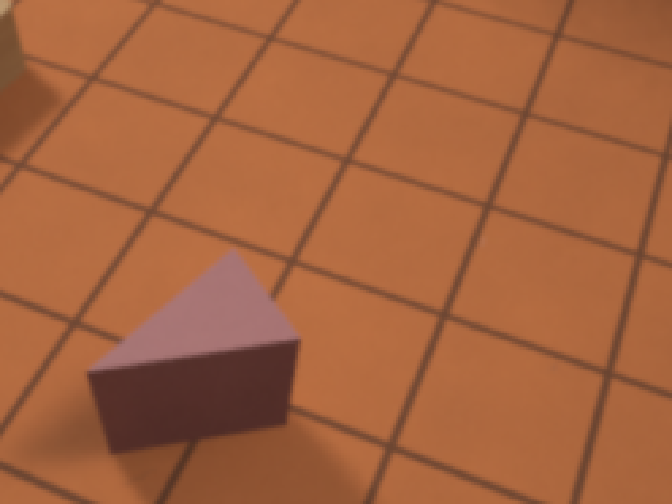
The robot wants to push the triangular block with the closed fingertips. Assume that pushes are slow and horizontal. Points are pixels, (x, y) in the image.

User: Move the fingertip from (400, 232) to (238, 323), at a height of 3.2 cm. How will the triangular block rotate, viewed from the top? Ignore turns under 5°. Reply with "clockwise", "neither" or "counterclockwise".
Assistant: neither
